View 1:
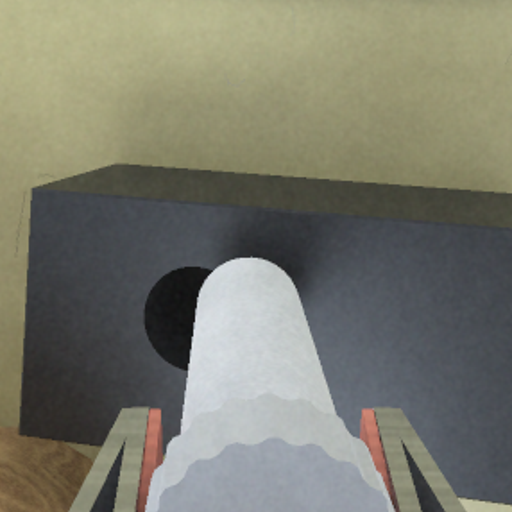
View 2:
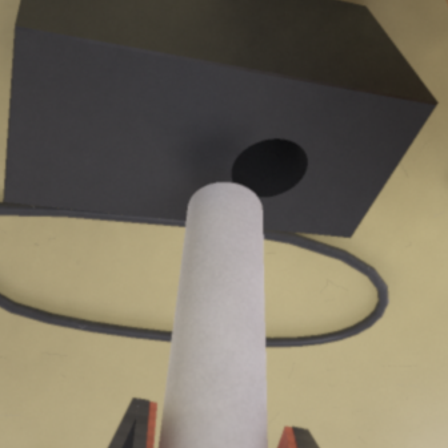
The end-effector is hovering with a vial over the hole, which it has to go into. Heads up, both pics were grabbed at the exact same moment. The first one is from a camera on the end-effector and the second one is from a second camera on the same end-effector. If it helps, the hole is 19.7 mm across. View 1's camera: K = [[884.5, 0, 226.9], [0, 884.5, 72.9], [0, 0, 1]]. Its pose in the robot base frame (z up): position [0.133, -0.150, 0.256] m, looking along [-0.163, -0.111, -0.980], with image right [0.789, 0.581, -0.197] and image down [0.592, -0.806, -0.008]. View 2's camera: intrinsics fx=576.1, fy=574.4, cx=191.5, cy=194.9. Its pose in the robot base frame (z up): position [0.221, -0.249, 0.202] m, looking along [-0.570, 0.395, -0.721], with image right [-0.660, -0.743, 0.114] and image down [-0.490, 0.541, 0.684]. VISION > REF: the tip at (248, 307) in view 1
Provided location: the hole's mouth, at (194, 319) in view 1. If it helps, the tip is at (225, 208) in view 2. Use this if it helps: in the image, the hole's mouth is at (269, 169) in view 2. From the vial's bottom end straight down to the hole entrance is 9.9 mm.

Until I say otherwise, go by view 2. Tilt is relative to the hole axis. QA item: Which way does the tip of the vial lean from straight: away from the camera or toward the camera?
The tip leans 6° away from the camera.
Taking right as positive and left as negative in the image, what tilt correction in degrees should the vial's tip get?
-10°
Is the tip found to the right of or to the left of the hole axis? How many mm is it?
13 mm left
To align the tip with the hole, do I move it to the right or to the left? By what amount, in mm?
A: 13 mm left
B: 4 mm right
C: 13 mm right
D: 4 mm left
C
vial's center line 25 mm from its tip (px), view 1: (252, 353)
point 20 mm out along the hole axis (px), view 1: (166, 351)
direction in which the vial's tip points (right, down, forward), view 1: [0.00, 0.00, 1.00]
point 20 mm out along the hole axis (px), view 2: (288, 226)
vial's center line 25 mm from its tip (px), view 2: (221, 287)
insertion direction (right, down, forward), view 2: [-0.11, -0.68, 0.72]
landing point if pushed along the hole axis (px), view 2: (219, 181)
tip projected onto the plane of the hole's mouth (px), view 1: (257, 293)
